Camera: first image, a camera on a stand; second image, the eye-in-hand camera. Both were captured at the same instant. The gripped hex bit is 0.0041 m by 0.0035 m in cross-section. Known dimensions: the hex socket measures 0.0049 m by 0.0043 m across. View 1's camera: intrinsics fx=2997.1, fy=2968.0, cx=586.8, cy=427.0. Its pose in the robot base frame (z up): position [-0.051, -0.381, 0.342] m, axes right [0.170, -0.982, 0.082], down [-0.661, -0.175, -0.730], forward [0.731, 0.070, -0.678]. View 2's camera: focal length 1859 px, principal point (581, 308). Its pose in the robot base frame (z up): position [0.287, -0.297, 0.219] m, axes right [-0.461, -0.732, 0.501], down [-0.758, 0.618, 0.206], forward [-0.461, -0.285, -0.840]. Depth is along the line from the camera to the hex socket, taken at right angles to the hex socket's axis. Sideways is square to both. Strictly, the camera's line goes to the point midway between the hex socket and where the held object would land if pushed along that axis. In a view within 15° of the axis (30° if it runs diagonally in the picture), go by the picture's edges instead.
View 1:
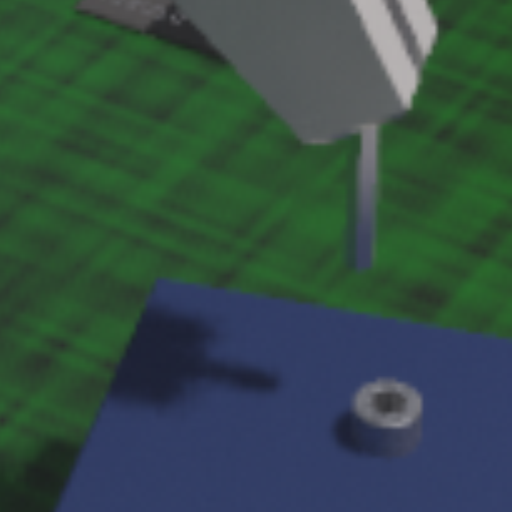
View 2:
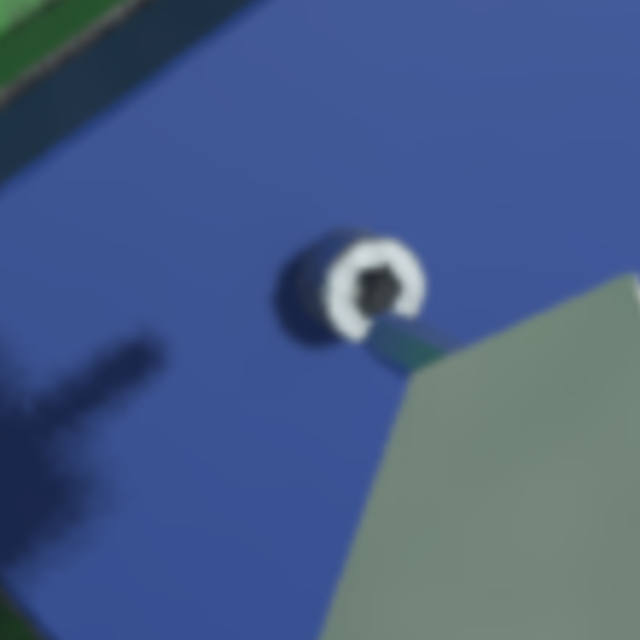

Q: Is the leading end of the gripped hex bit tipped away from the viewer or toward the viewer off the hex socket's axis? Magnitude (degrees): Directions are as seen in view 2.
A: 0.0°

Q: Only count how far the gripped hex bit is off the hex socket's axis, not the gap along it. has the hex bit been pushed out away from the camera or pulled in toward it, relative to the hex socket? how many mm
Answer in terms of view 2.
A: pulled in toward the camera, 6.9 mm

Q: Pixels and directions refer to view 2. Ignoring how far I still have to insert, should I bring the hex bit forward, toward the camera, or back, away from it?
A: I should bring it back.

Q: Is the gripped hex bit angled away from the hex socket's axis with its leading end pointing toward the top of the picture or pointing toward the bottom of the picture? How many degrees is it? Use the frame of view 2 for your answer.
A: 0.0°

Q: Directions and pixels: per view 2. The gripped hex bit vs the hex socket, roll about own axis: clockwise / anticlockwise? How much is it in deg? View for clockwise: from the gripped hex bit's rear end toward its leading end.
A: Hard to tell from this view: somewhere between 23.0° clockwise and 8.0° anticlockwise. A closer look or another angle would help.
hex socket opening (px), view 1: (388, 401)
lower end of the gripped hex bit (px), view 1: (359, 262)
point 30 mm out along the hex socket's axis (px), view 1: (397, 219)
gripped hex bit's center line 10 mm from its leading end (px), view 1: (361, 200)
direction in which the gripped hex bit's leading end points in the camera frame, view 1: [-0.08, 0.73, 0.68]
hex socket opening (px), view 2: (376, 292)
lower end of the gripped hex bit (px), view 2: (385, 335)
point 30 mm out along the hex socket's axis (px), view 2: (558, 380)
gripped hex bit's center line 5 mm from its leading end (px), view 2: (415, 351)
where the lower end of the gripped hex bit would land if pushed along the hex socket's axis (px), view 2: (291, 286)
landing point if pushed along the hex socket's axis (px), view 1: (355, 368)
